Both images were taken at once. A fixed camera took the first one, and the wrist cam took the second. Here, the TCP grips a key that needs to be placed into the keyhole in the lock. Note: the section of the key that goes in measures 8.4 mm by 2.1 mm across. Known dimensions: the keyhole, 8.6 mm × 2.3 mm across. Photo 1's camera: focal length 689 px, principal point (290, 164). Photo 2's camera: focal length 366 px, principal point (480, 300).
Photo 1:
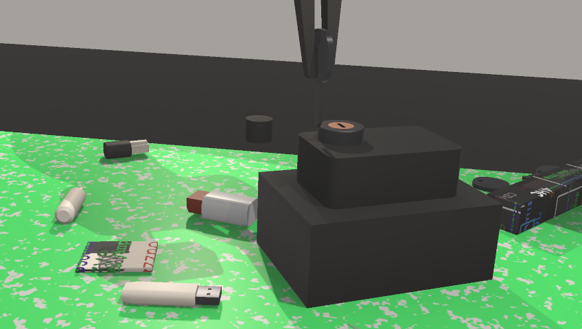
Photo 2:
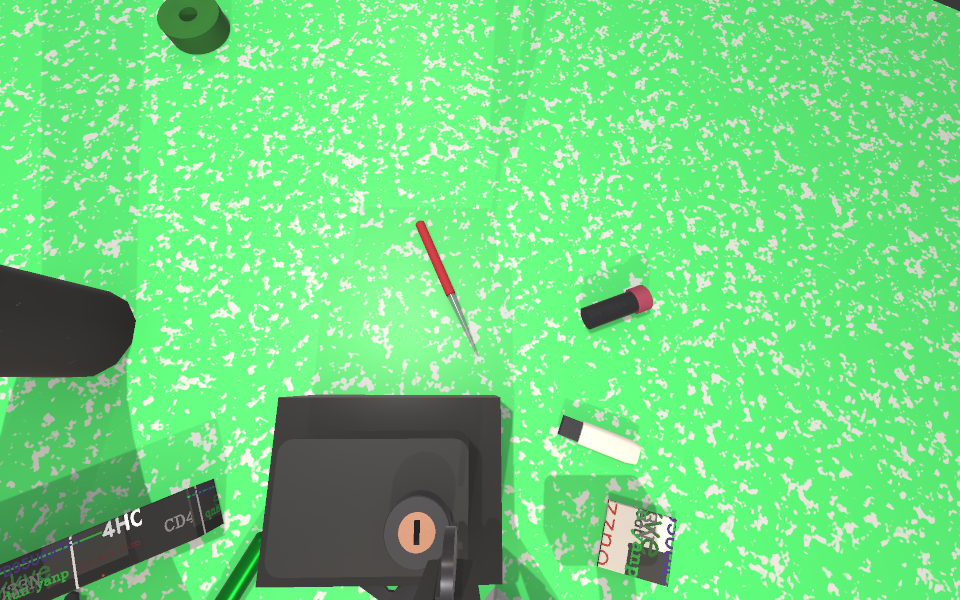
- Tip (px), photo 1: (317, 126)
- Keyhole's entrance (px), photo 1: (341, 125)
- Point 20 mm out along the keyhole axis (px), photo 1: (343, 89)
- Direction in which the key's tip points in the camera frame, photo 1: [-0.04, 0.95, 0.31]
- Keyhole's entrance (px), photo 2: (416, 532)
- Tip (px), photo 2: (454, 531)
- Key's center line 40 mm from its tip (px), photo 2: (448, 587)
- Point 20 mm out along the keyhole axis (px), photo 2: (408, 556)
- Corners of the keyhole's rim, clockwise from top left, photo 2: (414, 520), (420, 520), (419, 544), (413, 544)
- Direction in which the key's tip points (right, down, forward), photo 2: [-0.03, 0.22, 0.97]
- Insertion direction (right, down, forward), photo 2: [-0.03, 0.22, 0.97]
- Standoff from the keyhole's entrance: 0 mm
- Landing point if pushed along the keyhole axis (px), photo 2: (454, 531)
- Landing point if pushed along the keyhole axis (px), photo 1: (316, 127)
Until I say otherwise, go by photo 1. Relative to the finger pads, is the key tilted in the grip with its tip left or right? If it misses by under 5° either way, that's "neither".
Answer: neither
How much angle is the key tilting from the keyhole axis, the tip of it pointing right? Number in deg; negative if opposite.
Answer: 0.0
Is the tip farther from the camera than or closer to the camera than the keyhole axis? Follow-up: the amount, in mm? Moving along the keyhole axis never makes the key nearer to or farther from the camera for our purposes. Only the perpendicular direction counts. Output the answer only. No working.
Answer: Closer, 6 mm
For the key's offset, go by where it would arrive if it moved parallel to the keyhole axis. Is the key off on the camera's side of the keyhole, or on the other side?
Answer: the camera's side
